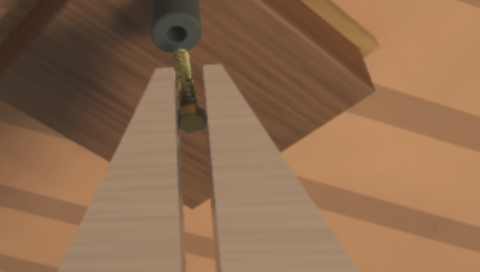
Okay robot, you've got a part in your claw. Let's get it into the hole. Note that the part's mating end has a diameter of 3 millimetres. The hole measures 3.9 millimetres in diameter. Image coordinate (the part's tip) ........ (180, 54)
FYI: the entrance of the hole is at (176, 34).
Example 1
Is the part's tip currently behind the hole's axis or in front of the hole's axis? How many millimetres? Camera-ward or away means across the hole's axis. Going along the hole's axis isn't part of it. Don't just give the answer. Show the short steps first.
Tip at (180, 54), hole at (176, 34)
Gap along the axis ≈ 3.4 mm
Pushed straight in, it lands at (179, 43)
Its miss has a component of 9.1 px away from the viewer
Scale that way ≈ 4.11 px/mm
Offset = 9.1 / 4.11 = 2.2 mm
=> Behind, 2.2 mm
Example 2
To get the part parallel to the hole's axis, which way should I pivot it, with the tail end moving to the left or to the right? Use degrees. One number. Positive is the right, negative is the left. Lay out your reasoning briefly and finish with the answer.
Tip at (180, 54)
10 mm back along its center line: (186, 89)
If it were straight, that would be at (182, 89)
The difference has a component of 4.1 px to the right
At about 5.62 px/mm, that's 4.1 / 5.62 = 0.7 mm
Its tail end leans asin(0.7 / 10) = 4° that way, so its tip points to the left
=> -4
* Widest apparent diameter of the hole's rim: 20 px
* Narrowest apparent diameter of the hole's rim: 16 px
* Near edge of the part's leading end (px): (180, 48)
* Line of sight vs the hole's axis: 37 deg
